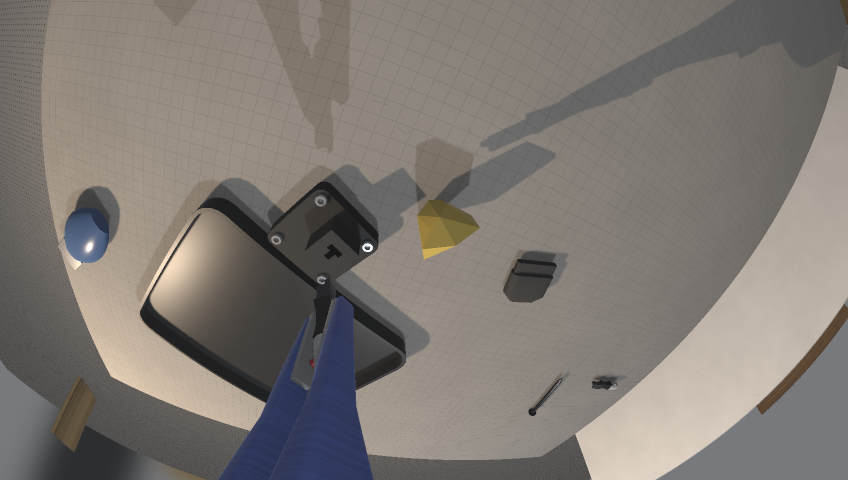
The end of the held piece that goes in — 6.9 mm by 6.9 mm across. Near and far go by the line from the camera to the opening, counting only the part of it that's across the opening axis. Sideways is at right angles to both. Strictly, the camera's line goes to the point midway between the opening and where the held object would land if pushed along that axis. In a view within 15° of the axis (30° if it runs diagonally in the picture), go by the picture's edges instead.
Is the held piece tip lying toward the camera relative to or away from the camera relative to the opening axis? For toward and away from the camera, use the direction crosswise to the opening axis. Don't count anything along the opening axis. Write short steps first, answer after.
Tip at (325, 286), opening at (331, 253)
Gap along the axis ≈ 26.1 mm
Pushed straight in, it lands at (333, 250)
Its miss has a component of 3.5 px toward the camera
Scale that way ≈ 1.69 px/mm
Offset = 3.5 / 1.69 = 2.1 mm
Final answer: toward
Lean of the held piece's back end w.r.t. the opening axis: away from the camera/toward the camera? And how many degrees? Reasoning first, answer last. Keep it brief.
Tip at (325, 286)
10 mm back along its center line: (325, 302)
If it were straight, that would be at (321, 302)
The difference has a component of 1.1 px toward the camera
At about 1.81 px/mm, that's 1.1 / 1.81 = 0.6 mm
Its back end leans asin(0.6 / 10) = 3° that way, so its tip points away from the camera
Final answer: 3° toward
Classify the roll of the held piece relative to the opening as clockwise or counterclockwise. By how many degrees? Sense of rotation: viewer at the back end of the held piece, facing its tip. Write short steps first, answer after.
Across its tip, its midline runs from (317, 288) to (332, 283)
Matched to the opening, that would run from (319, 290) to (330, 281)
So it's rolled about 24° clockwise
Final answer: 24° clockwise
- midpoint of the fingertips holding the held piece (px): (329, 311)
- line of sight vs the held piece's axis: 39°
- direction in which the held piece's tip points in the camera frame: [-0.24, -0.52, 0.82]
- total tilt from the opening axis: 9°
